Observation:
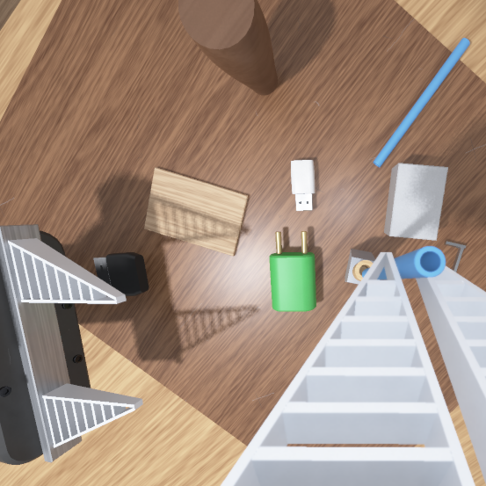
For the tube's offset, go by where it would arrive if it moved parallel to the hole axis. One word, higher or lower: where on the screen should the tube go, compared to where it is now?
higher
